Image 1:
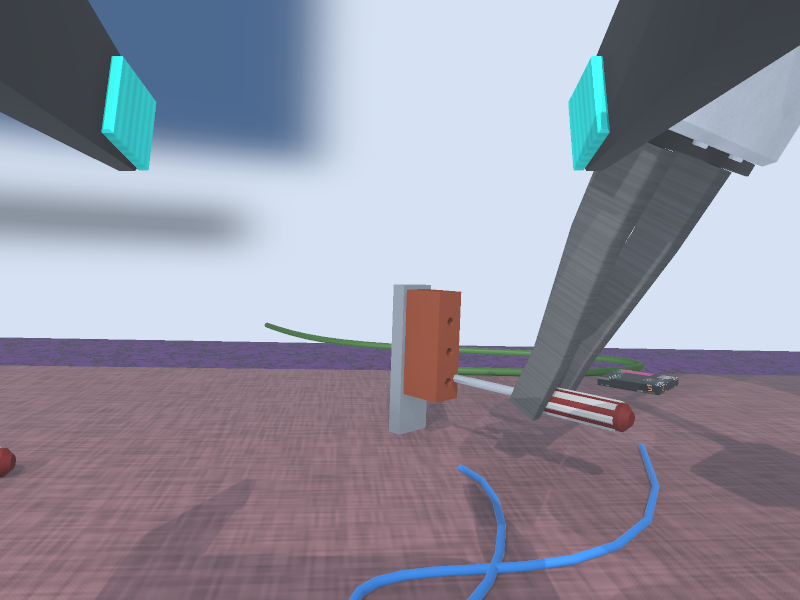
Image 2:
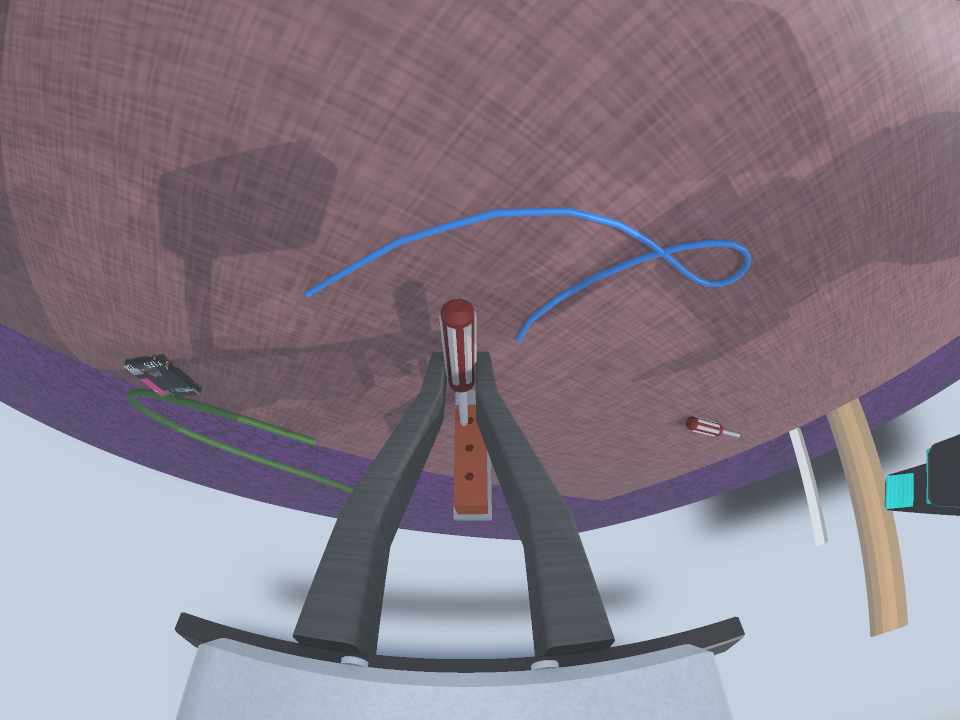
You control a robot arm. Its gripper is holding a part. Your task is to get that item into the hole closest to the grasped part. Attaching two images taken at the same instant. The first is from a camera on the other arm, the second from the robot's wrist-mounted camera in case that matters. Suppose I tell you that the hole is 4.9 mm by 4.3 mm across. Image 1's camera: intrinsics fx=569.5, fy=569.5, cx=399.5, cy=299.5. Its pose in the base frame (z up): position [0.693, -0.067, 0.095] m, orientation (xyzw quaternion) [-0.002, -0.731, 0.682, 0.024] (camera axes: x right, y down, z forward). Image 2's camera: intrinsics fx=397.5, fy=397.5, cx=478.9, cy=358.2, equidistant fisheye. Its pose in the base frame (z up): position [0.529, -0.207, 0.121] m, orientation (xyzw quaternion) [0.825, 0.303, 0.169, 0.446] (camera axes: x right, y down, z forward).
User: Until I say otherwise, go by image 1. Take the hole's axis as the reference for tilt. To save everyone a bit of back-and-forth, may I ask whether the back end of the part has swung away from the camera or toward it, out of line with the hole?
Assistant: Toward

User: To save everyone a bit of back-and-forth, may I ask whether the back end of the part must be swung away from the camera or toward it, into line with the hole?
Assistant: Away

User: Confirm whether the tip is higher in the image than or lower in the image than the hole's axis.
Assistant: higher

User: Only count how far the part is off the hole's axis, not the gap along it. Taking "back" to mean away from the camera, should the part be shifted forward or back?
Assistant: forward

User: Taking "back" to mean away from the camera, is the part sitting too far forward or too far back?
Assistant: too far back

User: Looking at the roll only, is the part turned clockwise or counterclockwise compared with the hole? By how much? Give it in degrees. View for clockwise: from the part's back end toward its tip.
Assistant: Can't tell exactly from this view: probably between 20° clockwise and 12° counterclockwise. A closer look or another angle would help.

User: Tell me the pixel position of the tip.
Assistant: (455, 378)

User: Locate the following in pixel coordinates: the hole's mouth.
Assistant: (448, 382)

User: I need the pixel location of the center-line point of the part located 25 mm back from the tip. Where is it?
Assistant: (493, 386)

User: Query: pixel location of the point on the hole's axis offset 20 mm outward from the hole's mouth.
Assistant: (478, 389)

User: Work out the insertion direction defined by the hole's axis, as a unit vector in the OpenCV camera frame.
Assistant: [-0.70, -0.07, 0.71]

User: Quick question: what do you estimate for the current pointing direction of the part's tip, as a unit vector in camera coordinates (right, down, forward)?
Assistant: [-0.67, -0.07, 0.74]

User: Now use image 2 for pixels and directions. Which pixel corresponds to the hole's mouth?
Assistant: (469, 420)

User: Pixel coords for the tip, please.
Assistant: (464, 422)

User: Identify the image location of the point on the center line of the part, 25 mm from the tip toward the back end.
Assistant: (462, 401)

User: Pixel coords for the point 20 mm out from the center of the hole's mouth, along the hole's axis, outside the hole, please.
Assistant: (467, 404)

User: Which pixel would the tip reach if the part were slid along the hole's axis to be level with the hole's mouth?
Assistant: (464, 424)

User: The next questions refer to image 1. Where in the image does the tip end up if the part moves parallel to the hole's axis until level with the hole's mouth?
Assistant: (451, 377)
